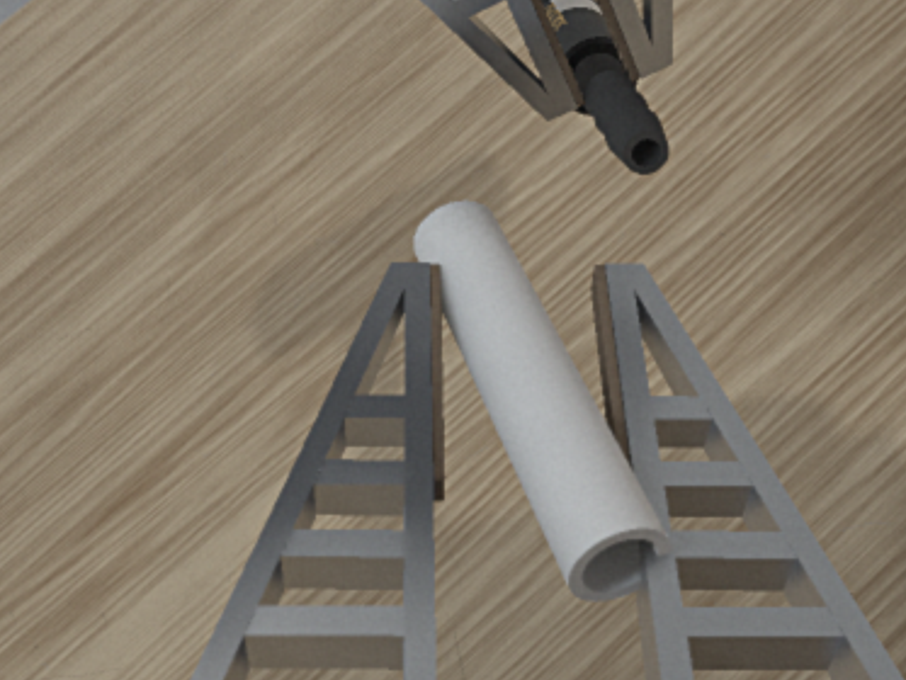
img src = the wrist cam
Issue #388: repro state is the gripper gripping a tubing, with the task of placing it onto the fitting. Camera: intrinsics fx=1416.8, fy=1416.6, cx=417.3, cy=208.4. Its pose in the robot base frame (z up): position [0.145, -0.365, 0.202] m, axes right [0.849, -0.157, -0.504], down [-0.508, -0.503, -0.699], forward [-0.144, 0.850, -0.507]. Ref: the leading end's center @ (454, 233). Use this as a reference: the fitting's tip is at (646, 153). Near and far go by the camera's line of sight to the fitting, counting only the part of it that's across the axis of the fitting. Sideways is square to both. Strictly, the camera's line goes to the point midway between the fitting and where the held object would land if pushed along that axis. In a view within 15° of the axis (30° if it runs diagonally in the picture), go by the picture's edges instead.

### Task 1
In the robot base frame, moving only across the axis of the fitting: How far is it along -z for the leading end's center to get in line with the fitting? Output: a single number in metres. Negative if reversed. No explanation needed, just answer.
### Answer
0.0043
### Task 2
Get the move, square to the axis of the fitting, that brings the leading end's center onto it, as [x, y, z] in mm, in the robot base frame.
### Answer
[23.5, -0.6, -4.3]
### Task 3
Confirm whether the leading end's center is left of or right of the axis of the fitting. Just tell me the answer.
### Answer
Left
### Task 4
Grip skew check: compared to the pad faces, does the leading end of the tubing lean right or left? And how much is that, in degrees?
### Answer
16 deg left
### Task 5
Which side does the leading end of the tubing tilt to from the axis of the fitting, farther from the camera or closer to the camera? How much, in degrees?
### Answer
19 deg closer
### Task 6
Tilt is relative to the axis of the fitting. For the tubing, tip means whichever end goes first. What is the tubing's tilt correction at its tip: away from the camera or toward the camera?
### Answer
The tip needs 19° away from the camera.
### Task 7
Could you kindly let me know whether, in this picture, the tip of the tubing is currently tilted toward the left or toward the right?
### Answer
The tip is tilted toward the left.
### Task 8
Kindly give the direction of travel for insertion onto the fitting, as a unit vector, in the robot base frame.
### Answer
[0.00, 0.99, -0.15]
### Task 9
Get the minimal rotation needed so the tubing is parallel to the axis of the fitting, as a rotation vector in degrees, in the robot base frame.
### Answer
[-20, 0, -3]
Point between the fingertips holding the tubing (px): (516, 275)
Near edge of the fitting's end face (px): (638, 133)
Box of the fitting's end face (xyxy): [623, 130, 669, 174]
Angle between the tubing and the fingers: 18 deg
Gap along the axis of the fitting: 0.0018 m
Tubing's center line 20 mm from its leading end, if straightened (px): (475, 314)
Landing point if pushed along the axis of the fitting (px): (453, 227)
